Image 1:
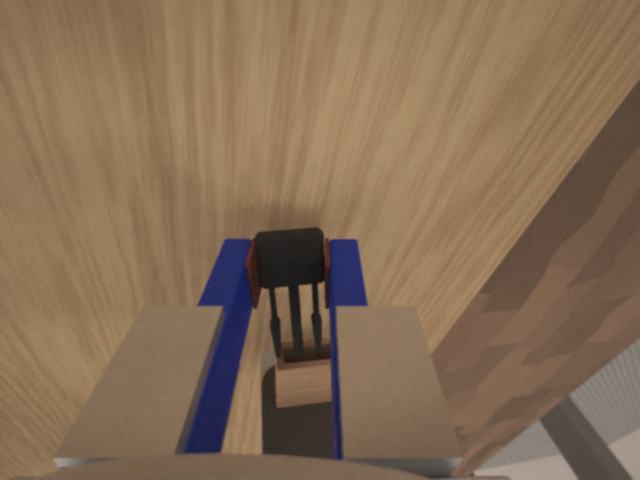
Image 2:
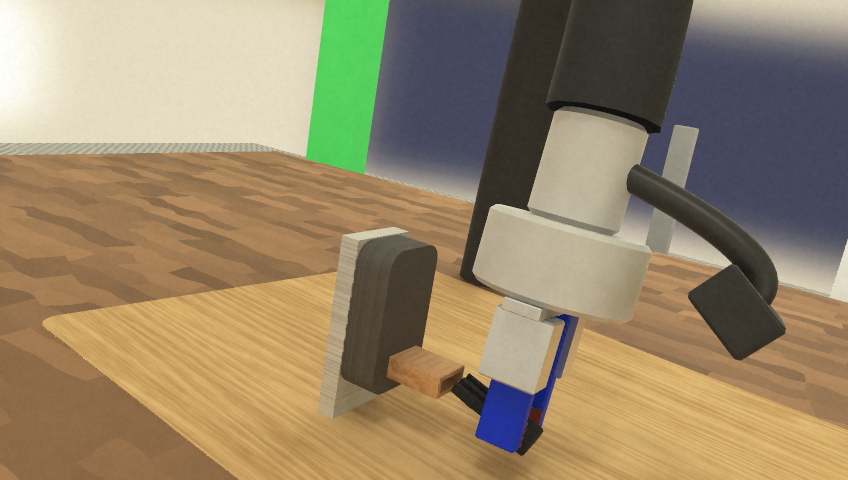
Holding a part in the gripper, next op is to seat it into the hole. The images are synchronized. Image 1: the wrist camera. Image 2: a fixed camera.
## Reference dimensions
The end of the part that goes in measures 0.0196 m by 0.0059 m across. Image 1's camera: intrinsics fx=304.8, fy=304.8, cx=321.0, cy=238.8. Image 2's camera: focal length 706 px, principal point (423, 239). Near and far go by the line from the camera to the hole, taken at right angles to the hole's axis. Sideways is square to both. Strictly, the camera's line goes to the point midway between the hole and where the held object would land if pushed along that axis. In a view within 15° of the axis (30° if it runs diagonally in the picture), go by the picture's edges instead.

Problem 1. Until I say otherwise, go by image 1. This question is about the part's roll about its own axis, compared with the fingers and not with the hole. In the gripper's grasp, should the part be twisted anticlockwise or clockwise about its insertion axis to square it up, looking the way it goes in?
Clockwise

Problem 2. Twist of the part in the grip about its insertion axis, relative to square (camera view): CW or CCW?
CCW

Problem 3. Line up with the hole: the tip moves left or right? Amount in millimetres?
4 mm right

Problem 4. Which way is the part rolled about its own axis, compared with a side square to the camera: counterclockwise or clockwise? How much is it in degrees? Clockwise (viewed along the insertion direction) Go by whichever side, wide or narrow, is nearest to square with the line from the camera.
1.0 degrees counterclockwise

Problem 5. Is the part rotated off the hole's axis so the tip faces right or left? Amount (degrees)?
8.8 degrees right

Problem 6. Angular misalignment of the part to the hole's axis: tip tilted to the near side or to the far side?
near side

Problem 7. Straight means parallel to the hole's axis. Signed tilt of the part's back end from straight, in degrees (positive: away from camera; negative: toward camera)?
+19.7°

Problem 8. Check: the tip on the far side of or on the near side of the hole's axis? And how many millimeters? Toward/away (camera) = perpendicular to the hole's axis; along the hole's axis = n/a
1 mm to the near side

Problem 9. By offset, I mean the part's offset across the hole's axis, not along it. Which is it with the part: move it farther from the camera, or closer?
Move it farther from the camera, 1 mm.
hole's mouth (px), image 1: (308, 353)
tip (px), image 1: (298, 350)
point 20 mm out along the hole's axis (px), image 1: (312, 322)
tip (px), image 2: (460, 381)
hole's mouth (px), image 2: (451, 382)
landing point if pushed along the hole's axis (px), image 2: (455, 379)
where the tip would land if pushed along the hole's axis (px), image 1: (298, 354)
